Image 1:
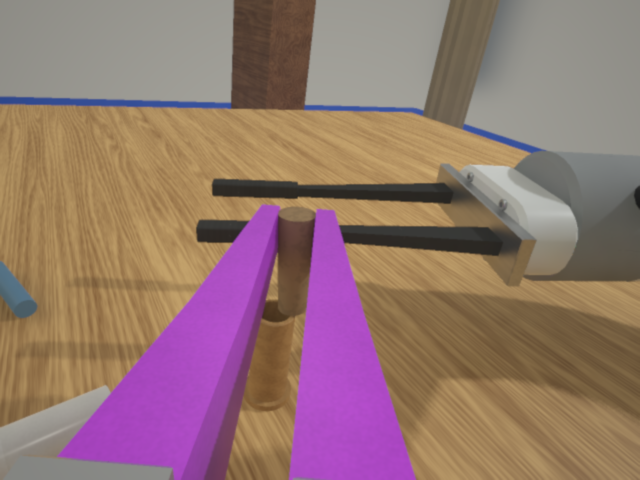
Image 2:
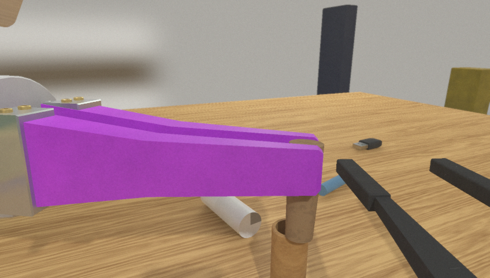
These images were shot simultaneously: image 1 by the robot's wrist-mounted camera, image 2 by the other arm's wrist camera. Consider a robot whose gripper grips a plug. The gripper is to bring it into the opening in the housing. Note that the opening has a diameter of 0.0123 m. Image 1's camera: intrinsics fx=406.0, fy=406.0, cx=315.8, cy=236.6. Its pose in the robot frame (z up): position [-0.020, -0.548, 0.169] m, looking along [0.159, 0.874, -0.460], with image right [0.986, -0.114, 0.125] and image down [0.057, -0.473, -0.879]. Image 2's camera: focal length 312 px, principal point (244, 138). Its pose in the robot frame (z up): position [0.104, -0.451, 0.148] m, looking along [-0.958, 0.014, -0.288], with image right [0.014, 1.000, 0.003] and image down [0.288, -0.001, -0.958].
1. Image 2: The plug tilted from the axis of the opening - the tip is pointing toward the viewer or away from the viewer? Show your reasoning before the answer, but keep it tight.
Tip at (298, 235)
30 mm back along its center line: (304, 163)
If it were straight, that would be at (303, 164)
The difference has a component of 1.7 px away from the viewer
At about 0.97 px/mm, that's 1.7 / 0.97 = 1.8 mm
Its top leans asin(1.8 / 30) = 3° that way, so its tip points toward the viewer
Answer: toward

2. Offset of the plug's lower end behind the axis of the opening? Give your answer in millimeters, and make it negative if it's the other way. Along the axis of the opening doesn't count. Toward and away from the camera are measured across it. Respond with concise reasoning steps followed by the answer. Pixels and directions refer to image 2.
Image 2: tip at (298, 235), opening at (290, 227)
Image 1: tip at (292, 306), opening at (274, 311)
Let g be the gap along the axis, d the offset away from image 2's camera, and s the offset to the right in image 2
s ≈ 3.6 mm
In image 2 it looks -2.8 mm out along the axis: 0.85 g + 0.53 d - 0.01 s = -2.8
In image 1 it looks 6.4 mm across the axis (right is positive): -0.99 d + 0.11 s = 6.4
Solving: g = 0.5 mm, d = -6.1 mm
Answer: -6.1

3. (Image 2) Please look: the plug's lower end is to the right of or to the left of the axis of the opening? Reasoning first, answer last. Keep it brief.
Tip at (298, 235), opening at (290, 227)
Gap along the axis ≈ 0.5 mm
Pushed straight in, it lands at (298, 236)
Its miss has a component of 8.9 px to the right
Scale that way ≈ 2.51 px/mm
Offset = 8.9 / 2.51 = 3.5 mm
Answer: right
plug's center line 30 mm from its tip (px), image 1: (296, 234)
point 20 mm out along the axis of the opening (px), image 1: (279, 265)
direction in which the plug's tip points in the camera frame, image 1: [-0.07, 0.90, 0.44]
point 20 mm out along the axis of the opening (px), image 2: (292, 183)
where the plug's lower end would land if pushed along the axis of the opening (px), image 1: (292, 308)

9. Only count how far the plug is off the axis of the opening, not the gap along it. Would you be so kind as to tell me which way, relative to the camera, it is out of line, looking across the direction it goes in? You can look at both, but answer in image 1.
Away from the camera
